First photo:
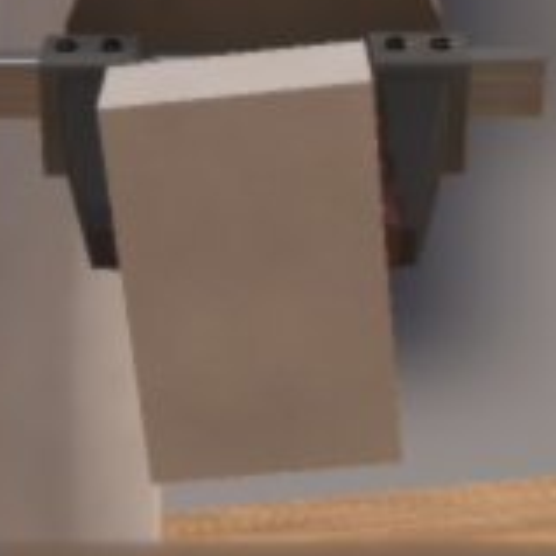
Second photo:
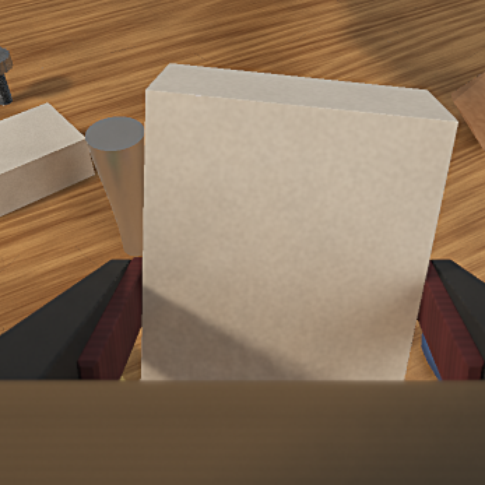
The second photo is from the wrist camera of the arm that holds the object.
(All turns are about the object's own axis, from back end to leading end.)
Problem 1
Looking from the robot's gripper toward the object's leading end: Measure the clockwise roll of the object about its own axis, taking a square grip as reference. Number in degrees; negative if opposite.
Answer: 6

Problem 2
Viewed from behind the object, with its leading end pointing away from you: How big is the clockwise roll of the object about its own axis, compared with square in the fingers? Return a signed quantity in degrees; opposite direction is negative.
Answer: 6

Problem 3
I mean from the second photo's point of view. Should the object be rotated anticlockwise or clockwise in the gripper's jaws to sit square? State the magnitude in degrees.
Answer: 6° anticlockwise

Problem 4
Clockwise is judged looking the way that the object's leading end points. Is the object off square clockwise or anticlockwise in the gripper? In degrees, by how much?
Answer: 6° clockwise

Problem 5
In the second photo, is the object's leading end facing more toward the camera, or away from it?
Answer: Away
